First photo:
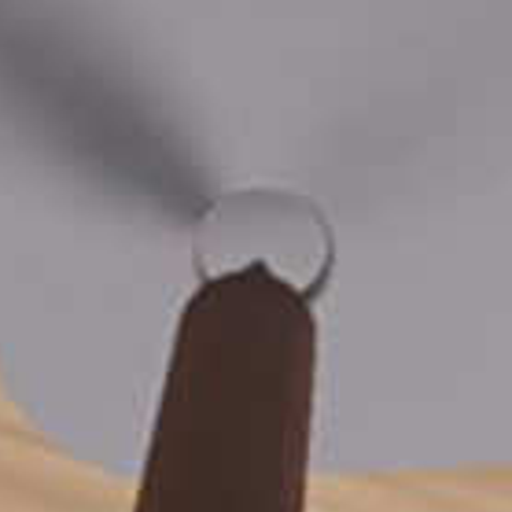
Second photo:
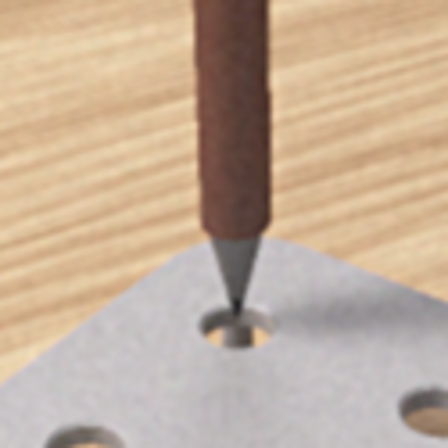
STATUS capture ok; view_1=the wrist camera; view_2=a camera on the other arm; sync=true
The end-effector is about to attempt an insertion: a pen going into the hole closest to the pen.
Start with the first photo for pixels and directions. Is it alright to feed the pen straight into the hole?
Yes. It's lined up and straight, so guide it straight in.

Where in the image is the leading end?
(258,264)

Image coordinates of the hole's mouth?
(259,255)

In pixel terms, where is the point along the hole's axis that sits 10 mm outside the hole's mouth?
(252,303)

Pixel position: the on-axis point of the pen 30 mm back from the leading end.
(232,430)

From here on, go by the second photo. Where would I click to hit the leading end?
(237,315)

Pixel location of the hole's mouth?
(238,325)

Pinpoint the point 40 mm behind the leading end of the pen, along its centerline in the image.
(232,38)

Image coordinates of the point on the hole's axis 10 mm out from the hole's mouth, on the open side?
(237,261)

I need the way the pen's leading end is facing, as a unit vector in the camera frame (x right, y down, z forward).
[0.04, 0.78, 0.63]

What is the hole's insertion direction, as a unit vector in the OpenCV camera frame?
[0.04, 0.78, 0.63]

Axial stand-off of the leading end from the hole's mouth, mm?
1.4 mm

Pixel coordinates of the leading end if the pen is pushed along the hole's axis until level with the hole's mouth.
(237,324)

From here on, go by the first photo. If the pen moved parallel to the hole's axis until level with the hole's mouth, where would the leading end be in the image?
(259,258)

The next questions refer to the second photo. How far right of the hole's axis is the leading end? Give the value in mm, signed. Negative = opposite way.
-0.1
